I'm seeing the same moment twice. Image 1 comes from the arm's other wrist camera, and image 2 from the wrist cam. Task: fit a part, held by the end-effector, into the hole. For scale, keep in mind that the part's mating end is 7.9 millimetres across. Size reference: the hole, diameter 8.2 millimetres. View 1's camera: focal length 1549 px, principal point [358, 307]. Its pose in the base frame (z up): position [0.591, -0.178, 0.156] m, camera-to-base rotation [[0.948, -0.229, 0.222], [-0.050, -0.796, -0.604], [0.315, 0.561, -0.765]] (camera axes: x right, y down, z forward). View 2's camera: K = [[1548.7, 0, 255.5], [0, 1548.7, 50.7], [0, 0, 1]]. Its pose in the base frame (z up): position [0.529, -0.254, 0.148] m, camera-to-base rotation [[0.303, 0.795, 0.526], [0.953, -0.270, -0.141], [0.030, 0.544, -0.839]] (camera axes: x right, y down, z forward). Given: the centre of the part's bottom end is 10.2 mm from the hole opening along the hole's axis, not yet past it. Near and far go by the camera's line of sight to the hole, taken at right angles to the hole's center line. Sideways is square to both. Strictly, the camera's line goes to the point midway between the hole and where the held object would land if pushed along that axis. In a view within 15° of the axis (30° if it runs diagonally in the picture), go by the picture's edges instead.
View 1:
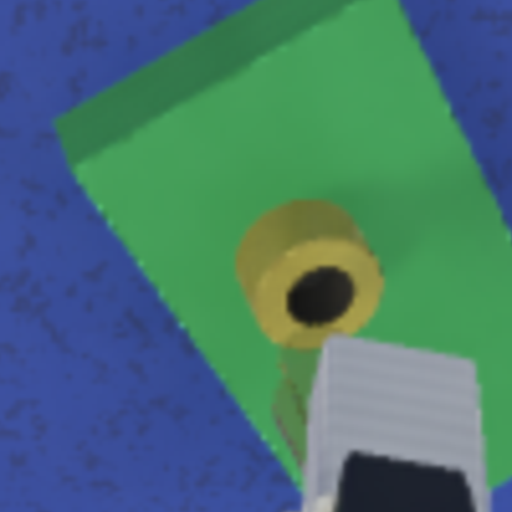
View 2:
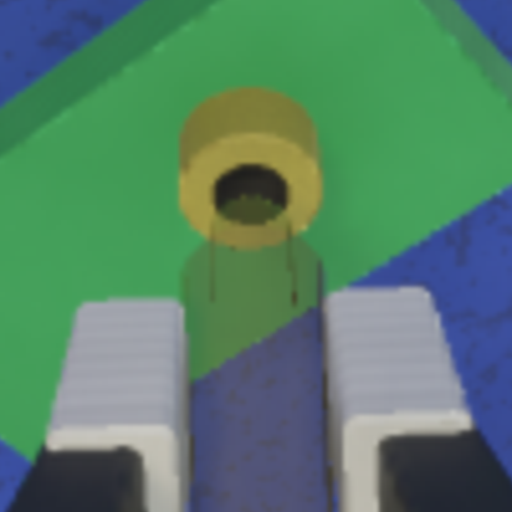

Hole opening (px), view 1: [320, 296]
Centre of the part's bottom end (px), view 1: [313, 351]
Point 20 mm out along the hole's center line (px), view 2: [256, 328]
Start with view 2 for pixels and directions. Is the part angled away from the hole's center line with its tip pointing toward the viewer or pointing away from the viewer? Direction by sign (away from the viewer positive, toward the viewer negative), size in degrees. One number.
0
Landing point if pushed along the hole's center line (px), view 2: [247, 163]
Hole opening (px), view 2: [250, 194]
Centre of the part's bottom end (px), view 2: [250, 227]
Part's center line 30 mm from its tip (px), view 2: [260, 464]
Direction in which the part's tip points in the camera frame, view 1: [-0.32, -0.56, 0.77]
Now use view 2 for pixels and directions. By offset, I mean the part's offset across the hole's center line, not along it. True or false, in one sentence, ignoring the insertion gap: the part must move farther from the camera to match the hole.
True, it must move farther from the camera.
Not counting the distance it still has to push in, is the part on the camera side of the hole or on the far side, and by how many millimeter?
On the camera side, 4 mm.
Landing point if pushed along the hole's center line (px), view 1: [286, 298]
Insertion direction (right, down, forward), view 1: [-0.32, -0.56, 0.77]
